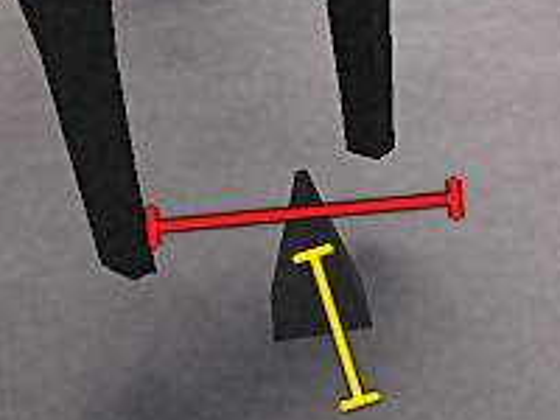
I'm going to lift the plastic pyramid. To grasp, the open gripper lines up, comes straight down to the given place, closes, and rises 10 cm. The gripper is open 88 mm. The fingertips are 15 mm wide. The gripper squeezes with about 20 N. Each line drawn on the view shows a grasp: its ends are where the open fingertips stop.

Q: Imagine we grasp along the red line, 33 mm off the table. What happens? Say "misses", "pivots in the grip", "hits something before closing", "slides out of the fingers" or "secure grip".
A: secure grip
